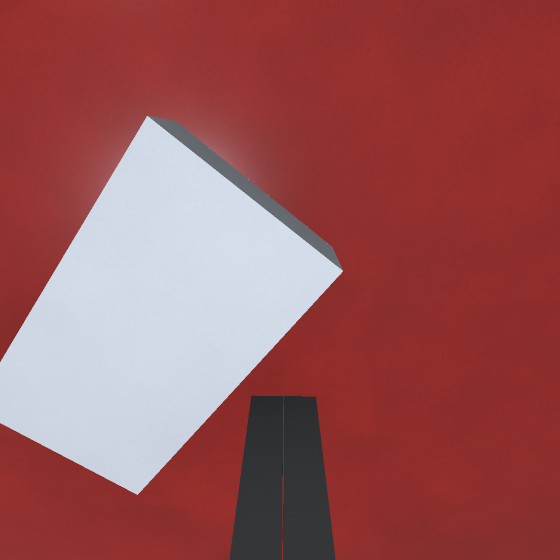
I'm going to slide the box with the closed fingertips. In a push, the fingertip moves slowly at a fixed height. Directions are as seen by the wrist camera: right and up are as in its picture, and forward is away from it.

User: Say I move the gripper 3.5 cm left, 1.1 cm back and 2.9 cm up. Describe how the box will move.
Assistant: It slides along with almost no turn.
